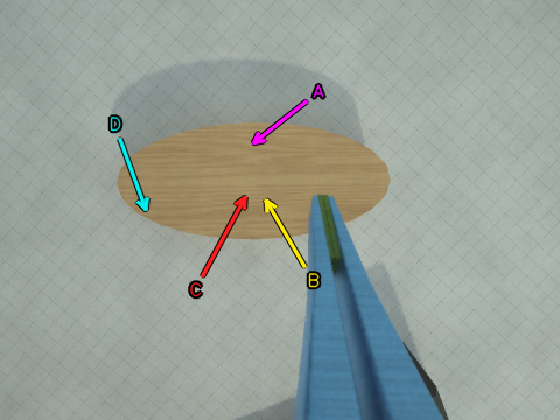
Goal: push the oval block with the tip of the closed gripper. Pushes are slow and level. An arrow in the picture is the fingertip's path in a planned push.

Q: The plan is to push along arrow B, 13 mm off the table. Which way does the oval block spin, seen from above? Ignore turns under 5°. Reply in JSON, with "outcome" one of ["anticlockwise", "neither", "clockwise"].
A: {"outcome": "neither"}
